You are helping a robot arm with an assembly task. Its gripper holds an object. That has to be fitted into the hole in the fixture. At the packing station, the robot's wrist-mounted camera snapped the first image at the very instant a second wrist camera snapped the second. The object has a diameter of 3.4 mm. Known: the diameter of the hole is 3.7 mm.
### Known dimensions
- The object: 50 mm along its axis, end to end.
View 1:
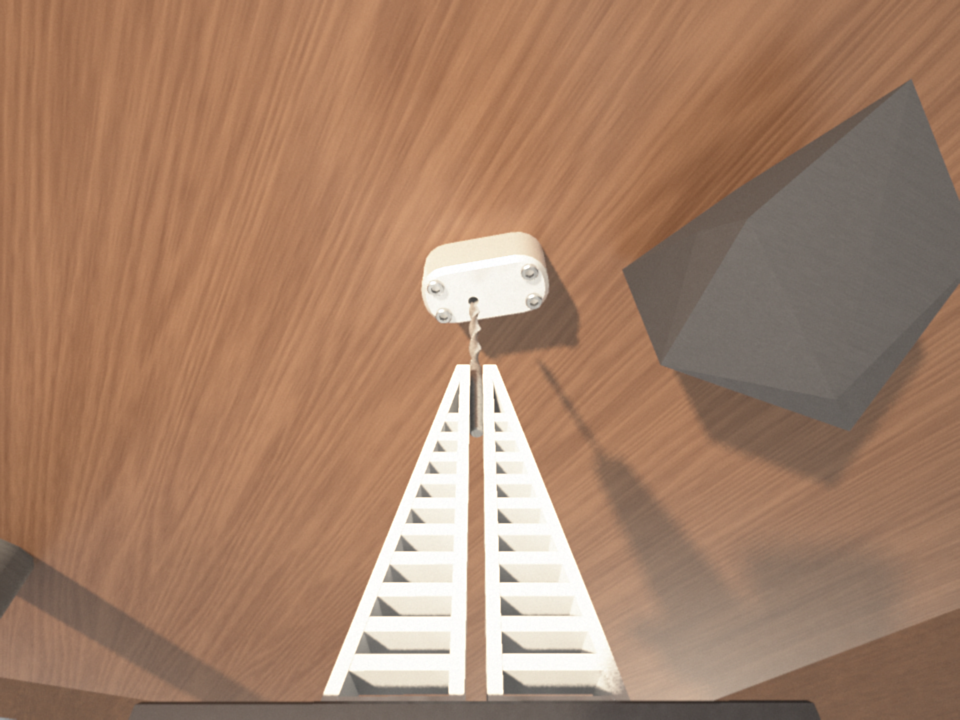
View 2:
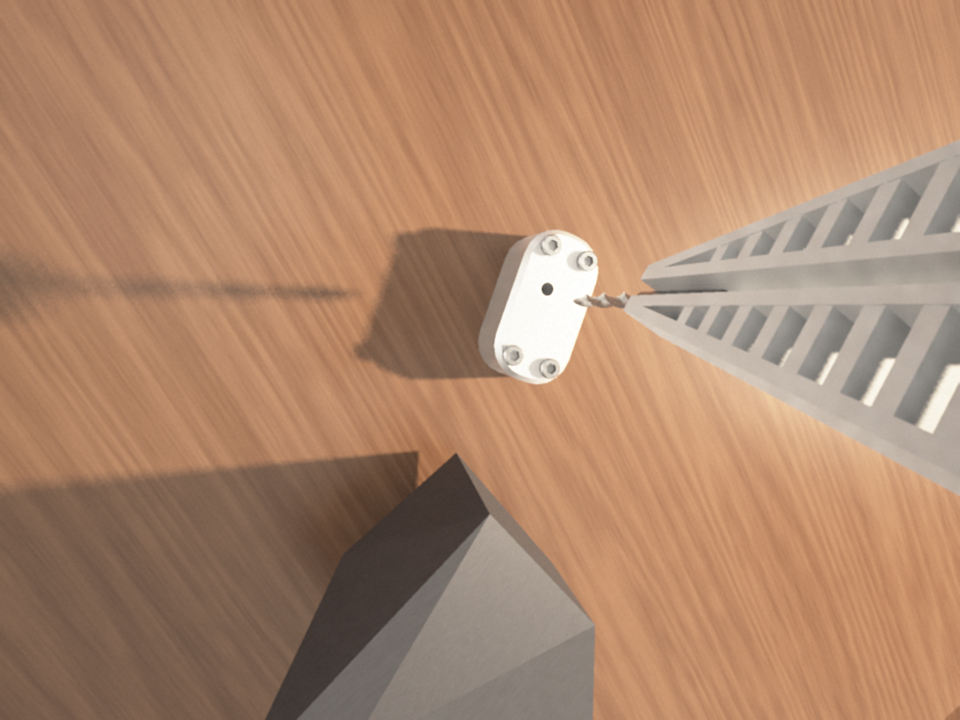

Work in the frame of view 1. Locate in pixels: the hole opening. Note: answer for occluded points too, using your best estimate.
(473, 301)

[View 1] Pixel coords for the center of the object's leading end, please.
(474, 306)

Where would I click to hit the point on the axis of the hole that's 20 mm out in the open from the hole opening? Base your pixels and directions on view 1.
(473, 339)

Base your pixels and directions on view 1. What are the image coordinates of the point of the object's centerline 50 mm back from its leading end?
(476, 432)

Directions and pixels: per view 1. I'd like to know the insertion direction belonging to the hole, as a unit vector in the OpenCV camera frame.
[0.00, -0.66, 0.75]

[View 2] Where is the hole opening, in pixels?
(547, 289)

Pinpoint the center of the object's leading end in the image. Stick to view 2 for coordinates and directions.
(578, 300)

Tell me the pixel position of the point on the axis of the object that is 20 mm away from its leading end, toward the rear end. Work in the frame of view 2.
(621, 300)

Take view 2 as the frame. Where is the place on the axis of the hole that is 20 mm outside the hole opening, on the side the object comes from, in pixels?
(583, 286)

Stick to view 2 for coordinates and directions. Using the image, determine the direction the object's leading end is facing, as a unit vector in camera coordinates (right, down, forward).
[-0.27, -0.11, 0.96]

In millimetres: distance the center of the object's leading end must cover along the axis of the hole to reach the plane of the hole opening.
10.0 mm

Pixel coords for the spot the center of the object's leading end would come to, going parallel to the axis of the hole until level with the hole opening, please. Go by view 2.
(561, 300)

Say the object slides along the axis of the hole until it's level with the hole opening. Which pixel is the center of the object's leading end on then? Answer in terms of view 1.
(474, 288)

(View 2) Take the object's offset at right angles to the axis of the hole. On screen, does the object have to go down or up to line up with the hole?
Up

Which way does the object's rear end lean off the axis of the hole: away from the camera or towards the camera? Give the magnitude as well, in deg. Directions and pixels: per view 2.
towards, 1 degree

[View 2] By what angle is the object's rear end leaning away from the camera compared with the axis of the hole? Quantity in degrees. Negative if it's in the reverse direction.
-1

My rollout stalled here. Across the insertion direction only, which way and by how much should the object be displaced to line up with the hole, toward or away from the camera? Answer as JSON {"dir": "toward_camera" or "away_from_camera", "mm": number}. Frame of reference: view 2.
{"dir": "toward_camera", "mm": 3.9}

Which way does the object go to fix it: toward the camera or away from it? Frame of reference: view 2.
Toward the camera, 3.9 mm.

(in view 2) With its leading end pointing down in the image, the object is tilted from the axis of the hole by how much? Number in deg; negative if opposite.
0
